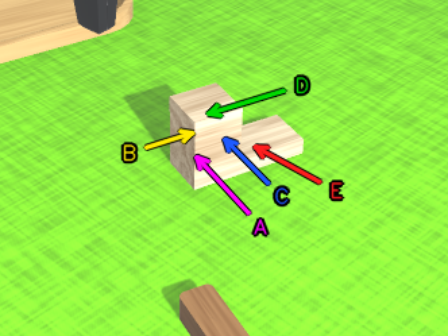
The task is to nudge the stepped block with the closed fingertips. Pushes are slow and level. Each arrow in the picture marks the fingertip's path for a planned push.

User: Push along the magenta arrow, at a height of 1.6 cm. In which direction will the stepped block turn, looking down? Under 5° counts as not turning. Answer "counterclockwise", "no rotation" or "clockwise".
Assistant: clockwise
